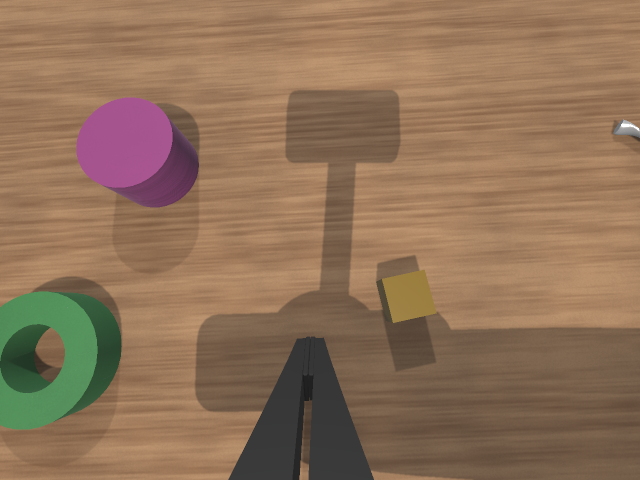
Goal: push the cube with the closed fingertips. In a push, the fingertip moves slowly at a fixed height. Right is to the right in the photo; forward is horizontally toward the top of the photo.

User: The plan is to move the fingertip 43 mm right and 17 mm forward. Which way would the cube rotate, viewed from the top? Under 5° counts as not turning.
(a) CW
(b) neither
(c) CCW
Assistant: c

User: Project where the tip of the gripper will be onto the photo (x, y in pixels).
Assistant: [400, 311]

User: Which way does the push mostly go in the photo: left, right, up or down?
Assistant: right

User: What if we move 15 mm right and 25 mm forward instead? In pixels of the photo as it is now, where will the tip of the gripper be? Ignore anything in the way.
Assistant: [341, 295]
